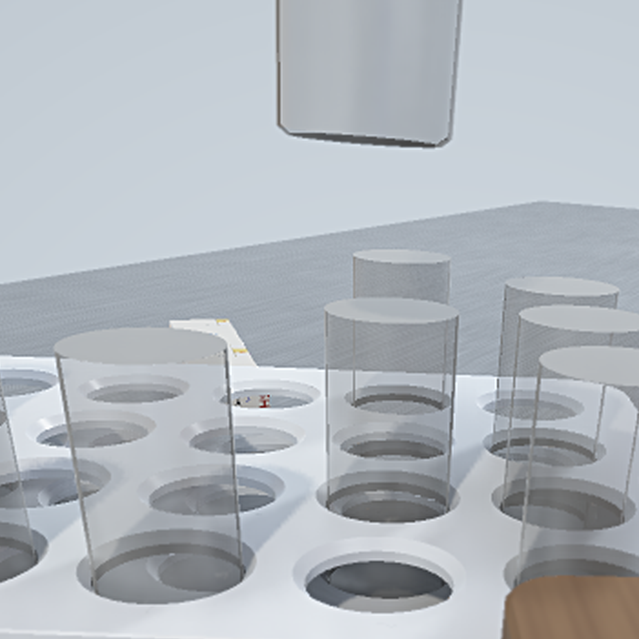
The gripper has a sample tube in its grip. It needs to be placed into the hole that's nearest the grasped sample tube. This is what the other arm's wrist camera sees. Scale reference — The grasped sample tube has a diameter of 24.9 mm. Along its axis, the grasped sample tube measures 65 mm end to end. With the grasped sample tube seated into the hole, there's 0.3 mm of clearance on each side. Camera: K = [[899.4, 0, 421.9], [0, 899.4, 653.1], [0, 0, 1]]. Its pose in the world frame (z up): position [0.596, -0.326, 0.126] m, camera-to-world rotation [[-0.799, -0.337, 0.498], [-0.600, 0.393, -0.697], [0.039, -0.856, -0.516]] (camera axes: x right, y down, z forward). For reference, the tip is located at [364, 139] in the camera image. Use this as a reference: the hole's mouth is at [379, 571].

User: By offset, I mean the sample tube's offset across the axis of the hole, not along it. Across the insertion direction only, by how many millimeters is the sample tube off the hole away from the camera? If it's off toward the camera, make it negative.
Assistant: +9.1 mm
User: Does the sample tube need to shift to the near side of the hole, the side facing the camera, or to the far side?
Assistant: near
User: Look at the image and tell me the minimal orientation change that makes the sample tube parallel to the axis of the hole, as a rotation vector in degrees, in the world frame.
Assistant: [0, 2, 0]
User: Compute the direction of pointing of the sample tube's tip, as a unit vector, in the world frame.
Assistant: [0.04, 0.00, -1.00]
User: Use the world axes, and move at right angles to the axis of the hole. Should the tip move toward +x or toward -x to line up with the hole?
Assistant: -x
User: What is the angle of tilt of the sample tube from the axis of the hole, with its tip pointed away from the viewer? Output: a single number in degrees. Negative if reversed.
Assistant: 1
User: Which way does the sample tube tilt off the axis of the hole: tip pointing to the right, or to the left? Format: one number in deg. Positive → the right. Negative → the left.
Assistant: -2
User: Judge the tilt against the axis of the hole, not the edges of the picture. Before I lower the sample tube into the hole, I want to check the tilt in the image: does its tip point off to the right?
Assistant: No
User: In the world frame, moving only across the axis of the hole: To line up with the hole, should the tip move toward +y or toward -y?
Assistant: +y
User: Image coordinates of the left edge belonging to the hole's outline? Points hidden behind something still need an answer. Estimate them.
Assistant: [304, 570]
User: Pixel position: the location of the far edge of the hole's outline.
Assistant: [379, 541]
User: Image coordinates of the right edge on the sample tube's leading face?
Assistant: [442, 146]
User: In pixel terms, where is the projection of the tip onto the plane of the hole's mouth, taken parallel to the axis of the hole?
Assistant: [362, 549]
